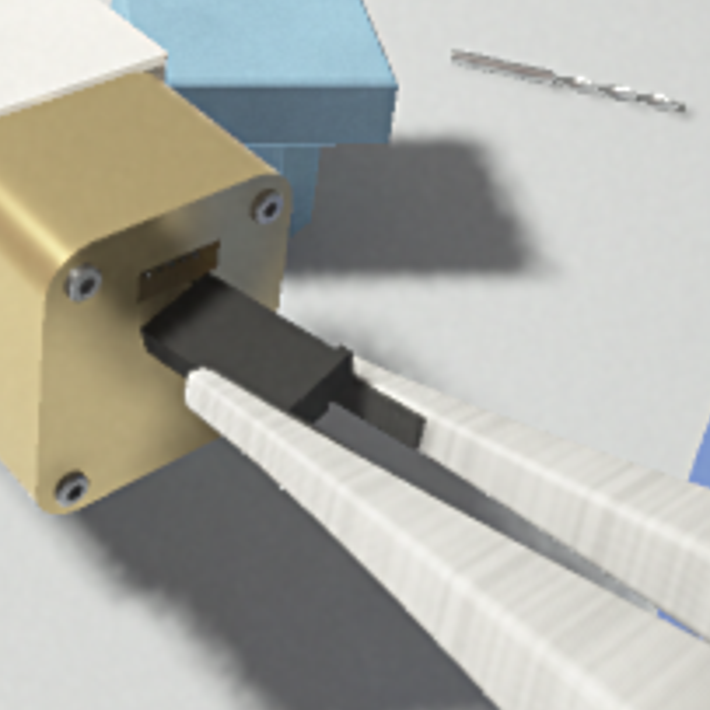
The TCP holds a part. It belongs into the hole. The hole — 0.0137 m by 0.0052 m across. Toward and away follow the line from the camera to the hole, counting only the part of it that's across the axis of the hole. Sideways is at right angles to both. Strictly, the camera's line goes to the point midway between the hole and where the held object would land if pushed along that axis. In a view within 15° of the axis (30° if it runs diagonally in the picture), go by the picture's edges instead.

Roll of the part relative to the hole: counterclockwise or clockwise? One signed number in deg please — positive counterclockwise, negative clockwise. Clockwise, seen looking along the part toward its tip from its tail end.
14
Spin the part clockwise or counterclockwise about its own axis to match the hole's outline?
Clockwise
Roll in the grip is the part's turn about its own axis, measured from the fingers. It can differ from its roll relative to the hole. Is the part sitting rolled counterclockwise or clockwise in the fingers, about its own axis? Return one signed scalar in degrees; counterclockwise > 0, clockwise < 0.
28
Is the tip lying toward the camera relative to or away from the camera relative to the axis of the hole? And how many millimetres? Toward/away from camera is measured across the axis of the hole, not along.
Away, 3.6 mm
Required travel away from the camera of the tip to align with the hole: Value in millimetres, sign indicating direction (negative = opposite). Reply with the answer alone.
-3.6
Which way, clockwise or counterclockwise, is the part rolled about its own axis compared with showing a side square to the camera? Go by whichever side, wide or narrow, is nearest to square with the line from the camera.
Clockwise
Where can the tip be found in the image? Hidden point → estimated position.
(175, 310)
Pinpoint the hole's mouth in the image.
(179, 270)
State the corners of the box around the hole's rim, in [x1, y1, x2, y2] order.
[136, 238, 220, 303]
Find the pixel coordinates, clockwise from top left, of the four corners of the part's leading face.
(137, 327), (206, 270), (212, 293), (144, 351)
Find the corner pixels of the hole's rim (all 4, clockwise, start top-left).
(139, 273), (220, 238), (217, 268), (136, 303)
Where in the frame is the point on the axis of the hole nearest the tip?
(185, 276)
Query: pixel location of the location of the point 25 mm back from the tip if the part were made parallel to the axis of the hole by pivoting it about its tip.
(294, 421)
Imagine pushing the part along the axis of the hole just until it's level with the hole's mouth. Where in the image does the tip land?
(170, 304)
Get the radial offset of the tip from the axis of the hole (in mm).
5.5 mm
